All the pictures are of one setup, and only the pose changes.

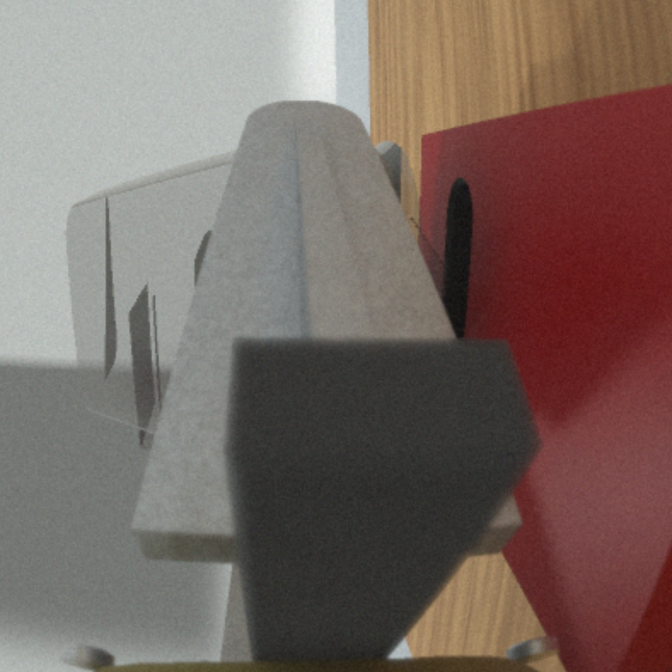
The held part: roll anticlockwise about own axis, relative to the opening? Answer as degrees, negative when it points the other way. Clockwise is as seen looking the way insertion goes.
-6
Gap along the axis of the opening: 0.9 mm

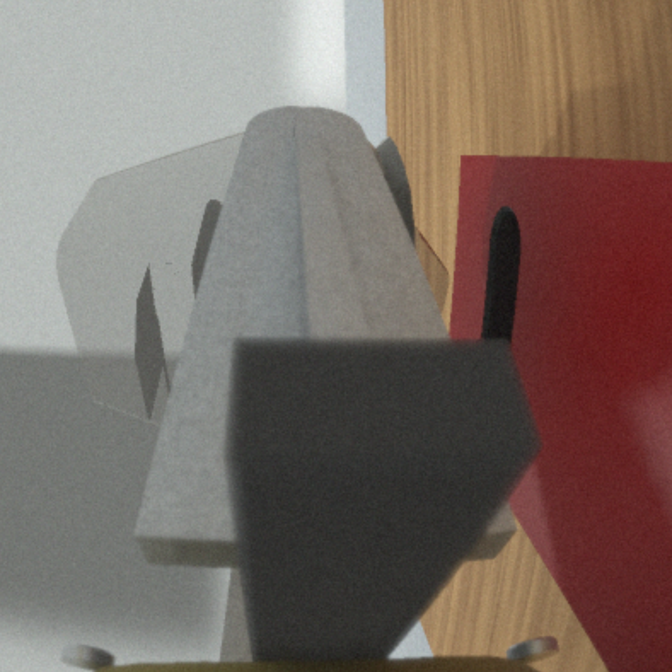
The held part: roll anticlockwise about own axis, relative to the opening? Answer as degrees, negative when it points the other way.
-25
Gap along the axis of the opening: 10.4 mm

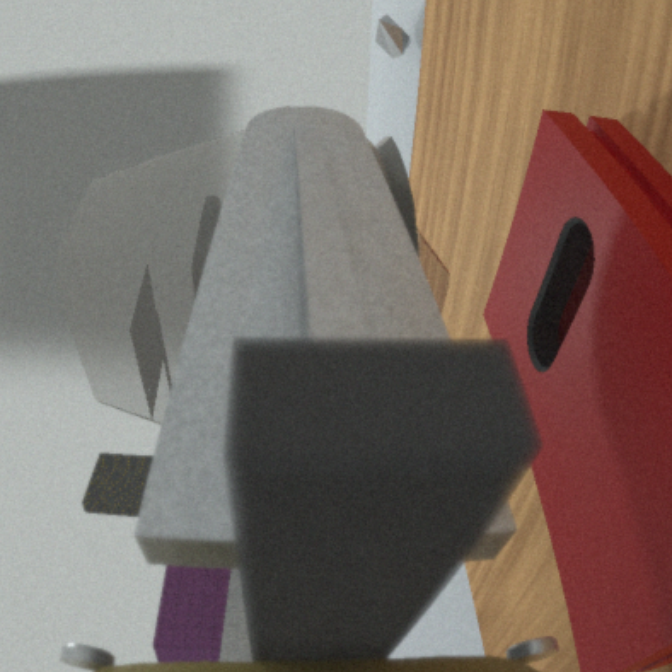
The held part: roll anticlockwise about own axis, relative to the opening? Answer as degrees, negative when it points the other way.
0
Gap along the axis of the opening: 24.2 mm

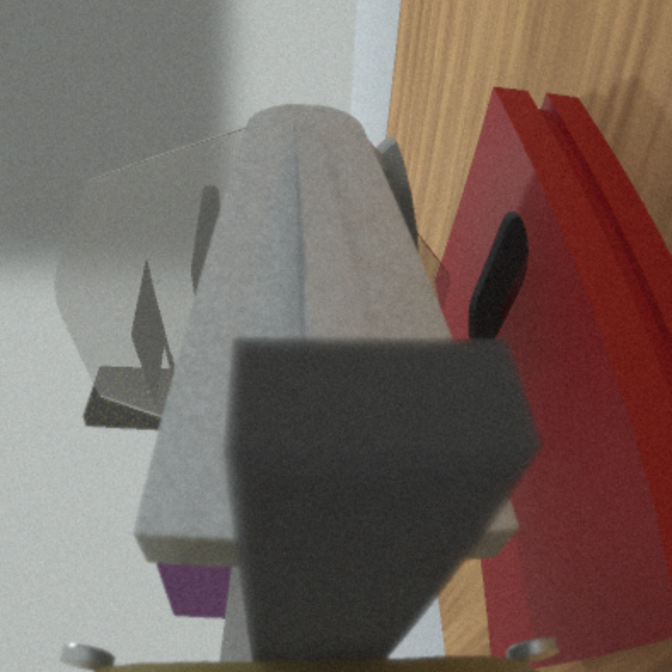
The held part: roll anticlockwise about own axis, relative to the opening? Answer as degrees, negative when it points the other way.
0
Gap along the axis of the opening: 10.6 mm

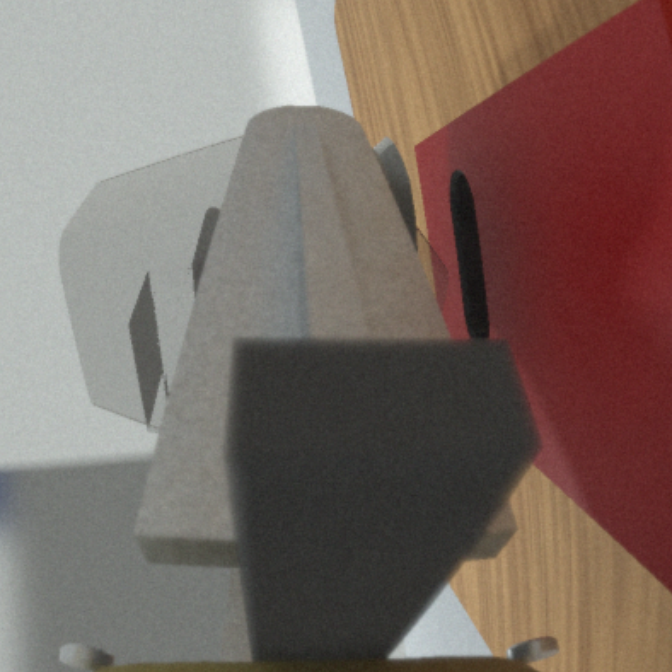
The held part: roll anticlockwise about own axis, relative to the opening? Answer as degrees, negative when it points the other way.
-28
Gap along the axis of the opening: 7.2 mm

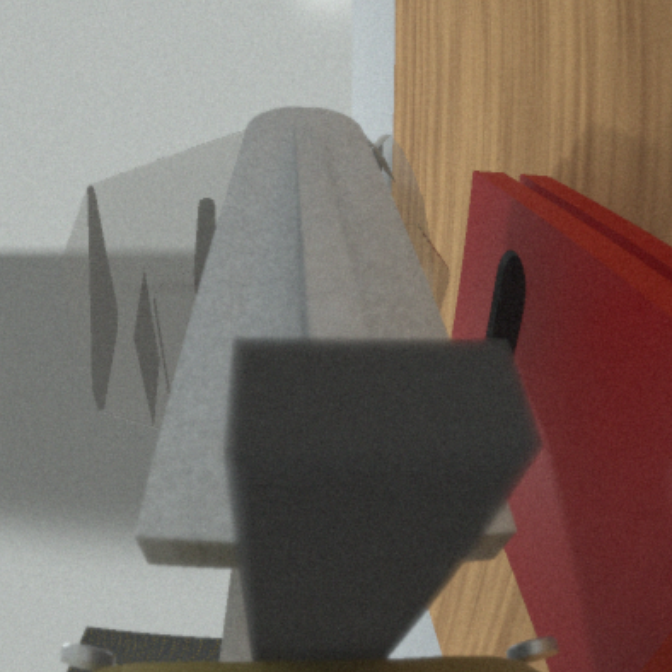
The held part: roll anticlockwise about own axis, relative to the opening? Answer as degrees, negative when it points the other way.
-18
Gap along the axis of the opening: 12.4 mm

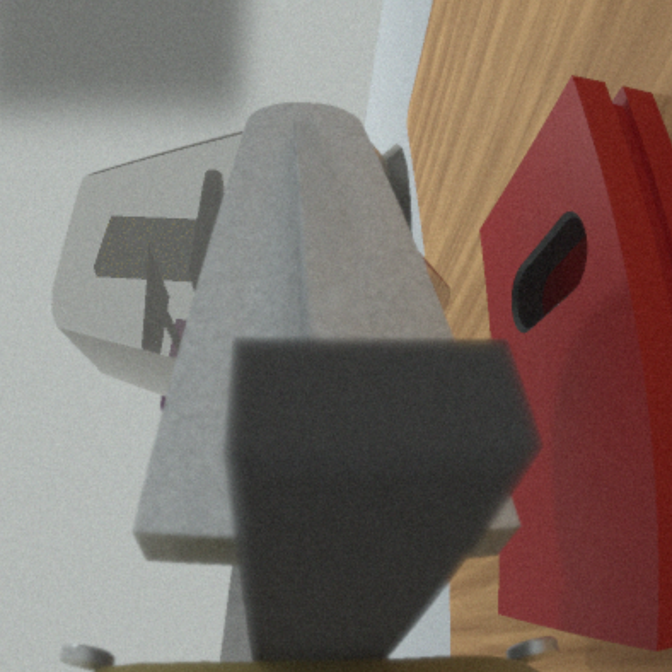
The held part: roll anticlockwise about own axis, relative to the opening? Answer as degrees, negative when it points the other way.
0
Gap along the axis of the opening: 22.3 mm

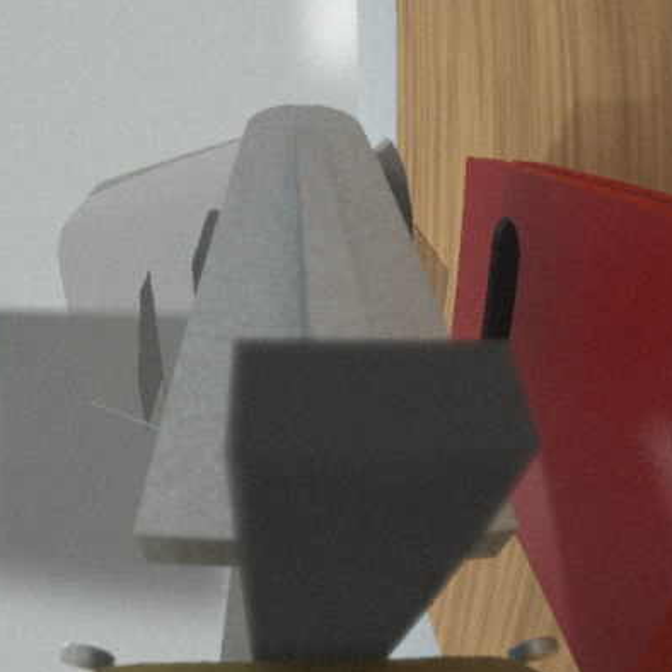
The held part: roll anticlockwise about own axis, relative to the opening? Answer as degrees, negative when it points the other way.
-14
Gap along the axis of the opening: 11.8 mm
